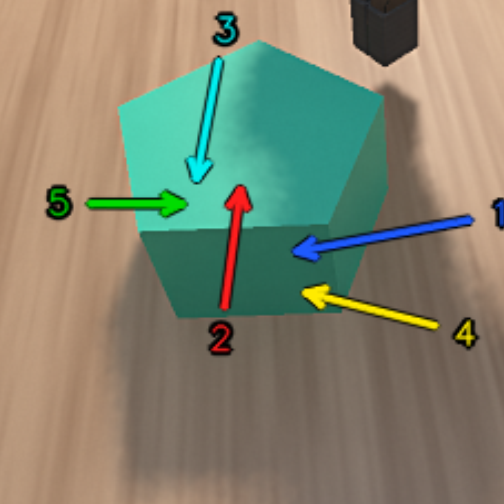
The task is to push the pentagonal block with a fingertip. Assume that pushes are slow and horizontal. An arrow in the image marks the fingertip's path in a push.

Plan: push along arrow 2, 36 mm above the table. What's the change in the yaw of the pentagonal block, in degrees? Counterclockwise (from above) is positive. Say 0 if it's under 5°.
0
